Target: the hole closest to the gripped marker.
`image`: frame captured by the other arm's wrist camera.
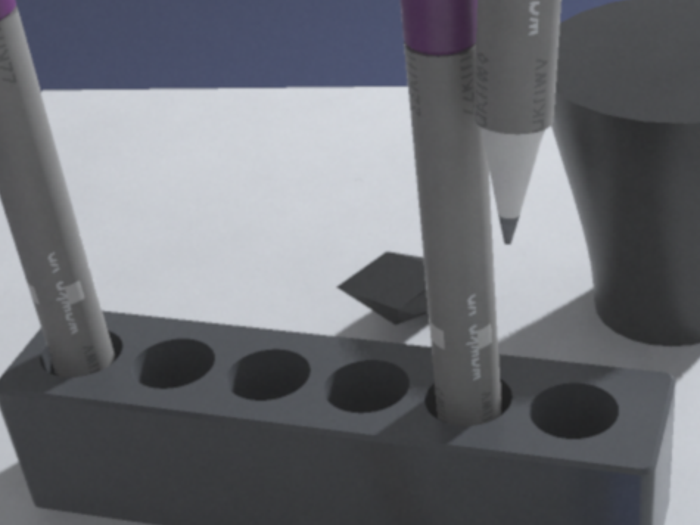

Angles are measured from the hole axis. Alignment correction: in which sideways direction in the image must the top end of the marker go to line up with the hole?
Left
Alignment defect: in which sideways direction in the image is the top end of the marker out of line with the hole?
Right
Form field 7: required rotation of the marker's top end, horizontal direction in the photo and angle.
Left, 5°
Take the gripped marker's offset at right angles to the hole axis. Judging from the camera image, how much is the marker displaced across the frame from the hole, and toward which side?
14.7 mm toward the left
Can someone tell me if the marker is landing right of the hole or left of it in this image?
It's landing left of it.
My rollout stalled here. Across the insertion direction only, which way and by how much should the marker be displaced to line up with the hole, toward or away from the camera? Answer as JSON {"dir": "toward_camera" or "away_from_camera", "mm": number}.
{"dir": "away_from_camera", "mm": 10.7}
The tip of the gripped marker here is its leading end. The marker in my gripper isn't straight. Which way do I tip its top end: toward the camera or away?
Toward the camera.
